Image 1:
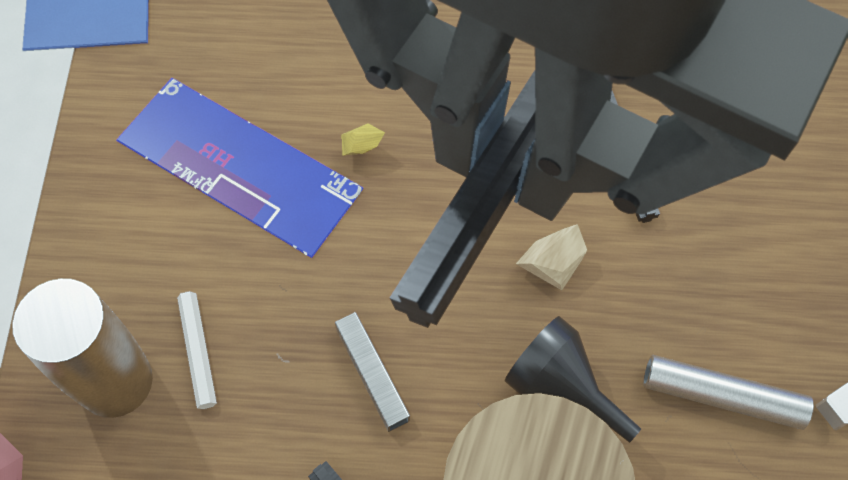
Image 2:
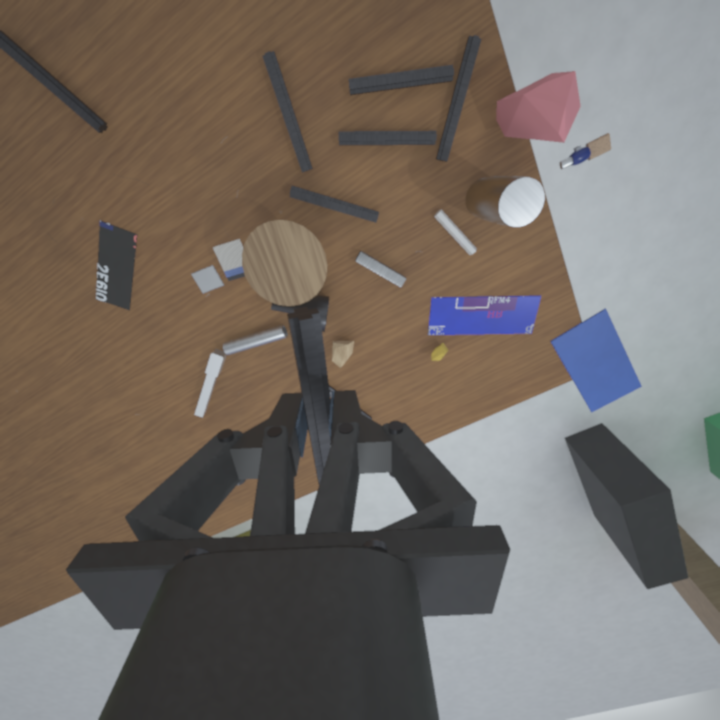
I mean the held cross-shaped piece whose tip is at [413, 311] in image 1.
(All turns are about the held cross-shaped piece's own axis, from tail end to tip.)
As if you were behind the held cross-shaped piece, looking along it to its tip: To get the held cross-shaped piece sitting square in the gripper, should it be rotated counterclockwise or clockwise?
Counterclockwise
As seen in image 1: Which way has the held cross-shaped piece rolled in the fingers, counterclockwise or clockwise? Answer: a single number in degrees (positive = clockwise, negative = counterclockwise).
-19
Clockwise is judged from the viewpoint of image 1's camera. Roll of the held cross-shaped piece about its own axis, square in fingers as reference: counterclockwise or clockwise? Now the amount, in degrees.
Counterclockwise, 19°
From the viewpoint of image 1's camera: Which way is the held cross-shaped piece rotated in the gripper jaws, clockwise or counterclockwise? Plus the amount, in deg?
Counterclockwise, 19°
